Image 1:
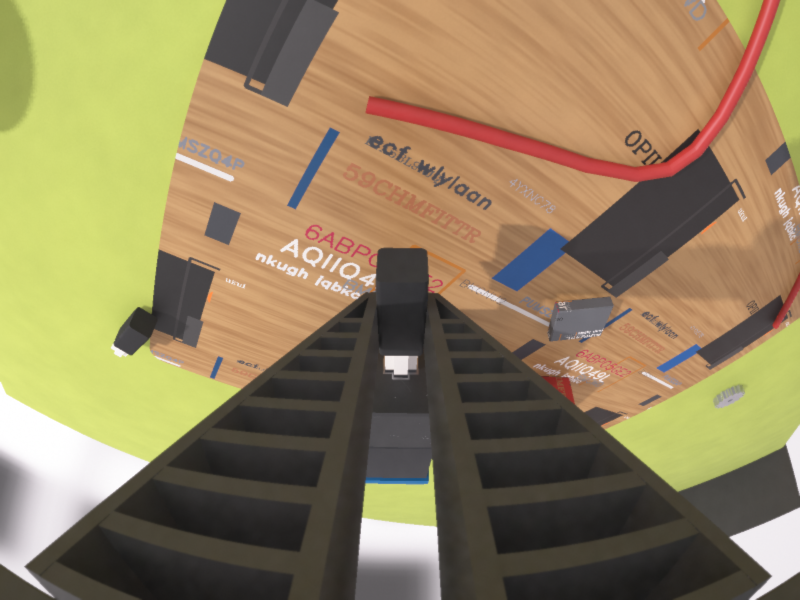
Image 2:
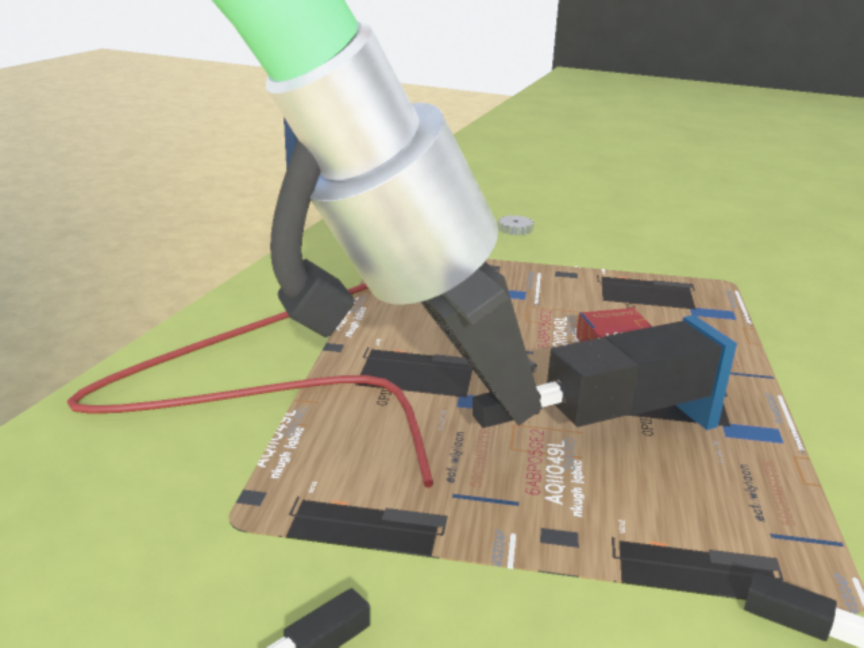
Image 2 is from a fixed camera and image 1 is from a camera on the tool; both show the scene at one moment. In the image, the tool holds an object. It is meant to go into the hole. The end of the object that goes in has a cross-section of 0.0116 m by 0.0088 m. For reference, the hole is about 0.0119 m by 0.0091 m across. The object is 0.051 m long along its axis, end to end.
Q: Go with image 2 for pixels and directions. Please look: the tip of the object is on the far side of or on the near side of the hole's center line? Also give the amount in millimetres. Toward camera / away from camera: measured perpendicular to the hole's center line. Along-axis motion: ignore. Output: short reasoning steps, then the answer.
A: Image 2: tip at (557, 391), hole at (559, 391)
Image 1: tip at (400, 362), hole at (400, 364)
Let g be the gap along the axis, d the offset away from image 2's camera, and s the offset downward in image 2
s ≈ 0.1 mm
In image 2 it looks 1.4 mm out along the axis: 0.87 g + 0.49 d = 1.4
In image 1 it looks 0.0 mm across the axis (right is positive): 0.8 d - 0.6 s = 0.0
Solving: g = 1.6 mm, d = 0.1 mm
Answer: Far side, 0.1 mm
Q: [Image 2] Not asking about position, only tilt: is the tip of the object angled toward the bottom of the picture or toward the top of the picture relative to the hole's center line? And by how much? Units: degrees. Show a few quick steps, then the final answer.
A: Tip at (557, 391)
50 mm back along its center line: (480, 411)
If it were straight, that would be at (480, 408)
The difference has a component of 2.8 px toward the bottom of the picture
At about 1.8 px/mm, that's 2.8 / 1.8 = 1.6 mm
Its tail end leans asin(1.6 / 50) = 2° that way, so its tip points toward the top of the picture
Answer: Up, 2°
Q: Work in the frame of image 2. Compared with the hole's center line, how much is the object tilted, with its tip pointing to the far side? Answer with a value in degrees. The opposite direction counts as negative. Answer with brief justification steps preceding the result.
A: If it were straight, the object would be seen about 61° from end-on
It's seen about 63° from end-on
Its tail end leans 63 - 61 = 2° to the far side, so its tip points to the near side
Answer: -2
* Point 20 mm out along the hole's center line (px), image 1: (401, 335)
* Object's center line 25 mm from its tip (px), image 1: (401, 322)
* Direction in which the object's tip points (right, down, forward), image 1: [0.00, 0.67, 0.74]
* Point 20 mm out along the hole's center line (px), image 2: (529, 397)
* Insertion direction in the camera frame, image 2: [0.92, -0.16, 0.37]
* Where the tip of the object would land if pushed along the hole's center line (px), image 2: (559, 391)
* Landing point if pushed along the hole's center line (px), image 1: (400, 364)
